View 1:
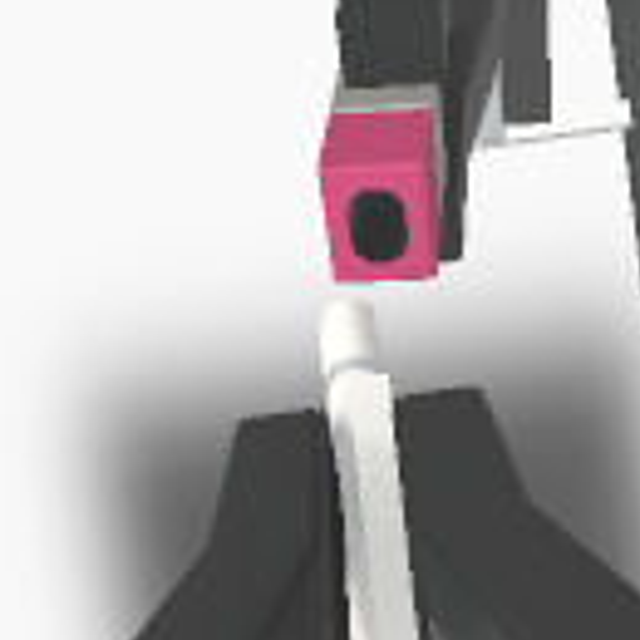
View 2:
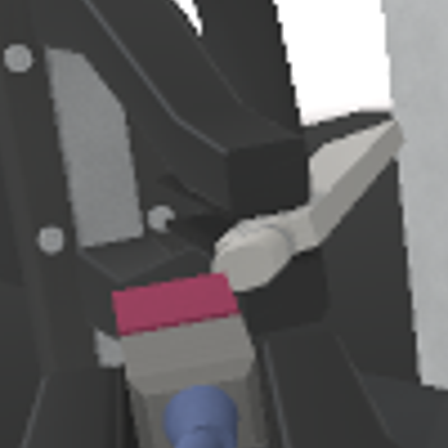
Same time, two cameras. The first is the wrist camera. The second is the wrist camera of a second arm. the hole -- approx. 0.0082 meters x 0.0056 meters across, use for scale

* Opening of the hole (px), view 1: (378, 226)
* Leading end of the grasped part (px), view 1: (346, 321)
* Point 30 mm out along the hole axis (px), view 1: (350, 420)
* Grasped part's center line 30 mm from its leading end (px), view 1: (381, 602)
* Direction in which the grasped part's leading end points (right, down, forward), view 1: [-0.12, -0.88, 0.47]
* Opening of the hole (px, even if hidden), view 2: (175, 322)
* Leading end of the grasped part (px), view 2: (243, 267)
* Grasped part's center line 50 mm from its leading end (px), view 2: (334, 174)
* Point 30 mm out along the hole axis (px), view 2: (152, 231)
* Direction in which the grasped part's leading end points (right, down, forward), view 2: [-0.26, 0.38, -0.89]
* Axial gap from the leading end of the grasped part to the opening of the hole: 2.6 mm
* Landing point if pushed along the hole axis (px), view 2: (247, 276)
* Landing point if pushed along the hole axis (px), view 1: (348, 306)
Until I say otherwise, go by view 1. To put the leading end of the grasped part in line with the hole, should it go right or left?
Right
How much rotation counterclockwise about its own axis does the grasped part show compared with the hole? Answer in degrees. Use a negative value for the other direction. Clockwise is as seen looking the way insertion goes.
-15
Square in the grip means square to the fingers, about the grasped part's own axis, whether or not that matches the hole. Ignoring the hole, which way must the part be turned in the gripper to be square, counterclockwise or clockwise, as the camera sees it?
It must be turned counterclockwise in the gripper.
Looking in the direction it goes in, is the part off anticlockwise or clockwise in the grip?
clockwise
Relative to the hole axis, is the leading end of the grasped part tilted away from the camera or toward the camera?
Toward
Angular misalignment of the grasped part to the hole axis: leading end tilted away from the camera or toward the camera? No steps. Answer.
Toward
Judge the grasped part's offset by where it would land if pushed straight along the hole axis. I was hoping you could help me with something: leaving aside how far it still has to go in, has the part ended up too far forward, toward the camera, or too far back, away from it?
back
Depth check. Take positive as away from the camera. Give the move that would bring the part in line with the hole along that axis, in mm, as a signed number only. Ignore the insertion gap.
-9.3
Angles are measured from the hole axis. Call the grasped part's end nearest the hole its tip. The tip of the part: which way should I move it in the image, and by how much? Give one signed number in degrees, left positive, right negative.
-13°
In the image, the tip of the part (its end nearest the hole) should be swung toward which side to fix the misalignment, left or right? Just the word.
right
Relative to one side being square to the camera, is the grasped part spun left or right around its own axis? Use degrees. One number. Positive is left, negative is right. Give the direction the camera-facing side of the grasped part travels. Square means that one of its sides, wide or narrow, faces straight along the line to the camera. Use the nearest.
-12
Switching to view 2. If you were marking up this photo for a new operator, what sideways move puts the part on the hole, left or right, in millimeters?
Left, 9.1 mm
